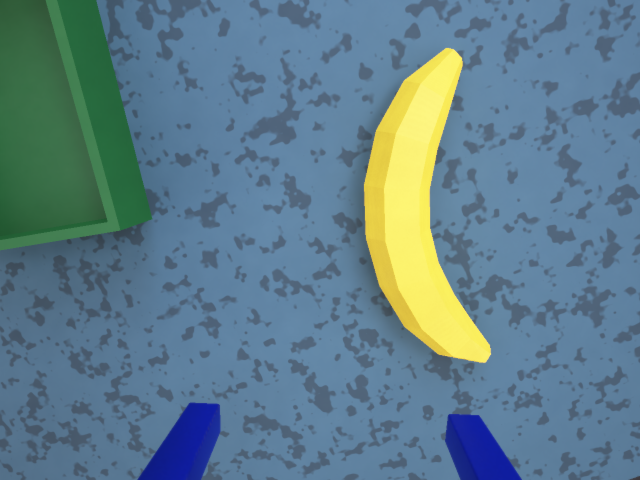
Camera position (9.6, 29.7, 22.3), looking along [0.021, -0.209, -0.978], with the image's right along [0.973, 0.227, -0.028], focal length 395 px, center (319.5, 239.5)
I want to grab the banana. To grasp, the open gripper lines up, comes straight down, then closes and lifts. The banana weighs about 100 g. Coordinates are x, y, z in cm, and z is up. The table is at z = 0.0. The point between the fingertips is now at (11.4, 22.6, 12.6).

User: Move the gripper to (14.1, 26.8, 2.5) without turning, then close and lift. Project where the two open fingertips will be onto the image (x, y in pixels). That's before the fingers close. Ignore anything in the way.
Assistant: (341, 231) and (466, 235)

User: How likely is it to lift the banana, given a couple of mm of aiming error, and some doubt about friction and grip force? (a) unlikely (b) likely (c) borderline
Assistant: c
